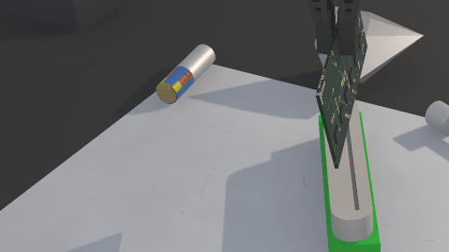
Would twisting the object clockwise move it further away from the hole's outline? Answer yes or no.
Yes

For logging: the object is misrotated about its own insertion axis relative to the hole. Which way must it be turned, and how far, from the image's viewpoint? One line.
counterclockwise 13 degrees

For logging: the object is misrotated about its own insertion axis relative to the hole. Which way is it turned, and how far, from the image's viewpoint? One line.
clockwise 13 degrees

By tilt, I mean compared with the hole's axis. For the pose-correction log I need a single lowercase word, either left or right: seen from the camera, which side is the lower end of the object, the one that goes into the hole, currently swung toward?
right

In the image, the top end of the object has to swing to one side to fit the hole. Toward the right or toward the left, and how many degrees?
Toward the right, 8°

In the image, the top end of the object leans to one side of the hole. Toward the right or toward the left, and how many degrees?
Toward the left, 8°

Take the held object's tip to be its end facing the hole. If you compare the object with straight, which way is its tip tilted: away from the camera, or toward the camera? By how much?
Away from the camera, 5 degrees

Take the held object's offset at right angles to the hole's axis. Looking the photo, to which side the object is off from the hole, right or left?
Right

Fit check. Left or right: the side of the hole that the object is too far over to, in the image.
Right
